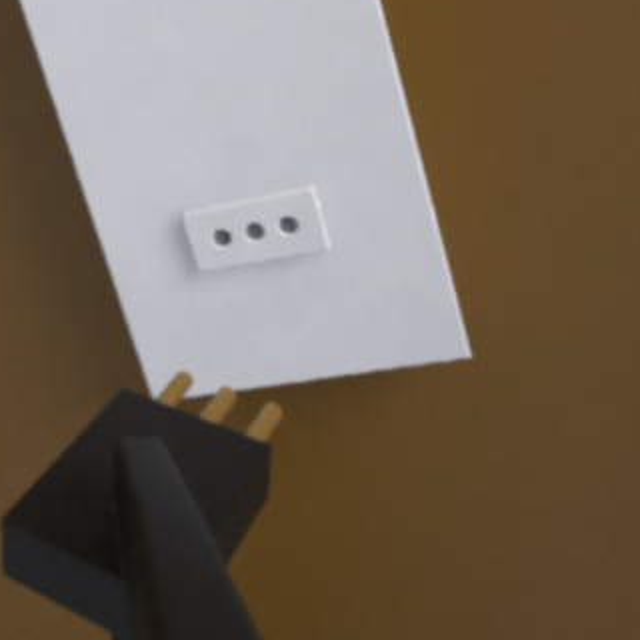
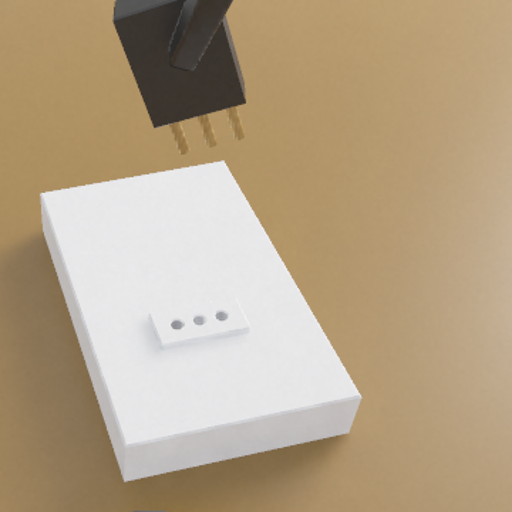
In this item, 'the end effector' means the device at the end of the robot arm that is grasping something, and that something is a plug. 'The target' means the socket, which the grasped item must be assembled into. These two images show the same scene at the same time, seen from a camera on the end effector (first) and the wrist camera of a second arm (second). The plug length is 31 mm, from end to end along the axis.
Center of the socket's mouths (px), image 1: (254, 232)
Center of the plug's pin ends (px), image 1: (228, 394)
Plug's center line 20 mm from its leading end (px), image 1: (140, 510)
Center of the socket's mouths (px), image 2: (199, 319)
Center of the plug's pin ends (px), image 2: (211, 143)
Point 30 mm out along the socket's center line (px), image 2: (211, 214)
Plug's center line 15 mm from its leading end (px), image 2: (189, 75)
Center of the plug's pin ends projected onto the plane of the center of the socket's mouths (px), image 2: (193, 312)
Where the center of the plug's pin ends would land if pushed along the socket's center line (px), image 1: (246, 217)
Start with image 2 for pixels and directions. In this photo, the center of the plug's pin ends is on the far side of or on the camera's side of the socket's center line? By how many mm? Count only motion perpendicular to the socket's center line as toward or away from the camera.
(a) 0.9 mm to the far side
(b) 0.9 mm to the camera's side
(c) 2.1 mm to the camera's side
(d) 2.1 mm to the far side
d
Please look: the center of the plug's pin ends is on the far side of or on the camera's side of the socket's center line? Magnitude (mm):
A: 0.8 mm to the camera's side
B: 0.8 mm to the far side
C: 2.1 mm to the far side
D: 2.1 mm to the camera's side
C
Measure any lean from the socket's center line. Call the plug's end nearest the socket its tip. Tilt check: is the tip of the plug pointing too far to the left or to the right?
right
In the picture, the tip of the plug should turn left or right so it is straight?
left
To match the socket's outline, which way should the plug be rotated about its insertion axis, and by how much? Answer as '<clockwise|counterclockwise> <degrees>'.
counterclockwise 19
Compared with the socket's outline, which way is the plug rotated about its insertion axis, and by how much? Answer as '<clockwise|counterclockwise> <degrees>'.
clockwise 19
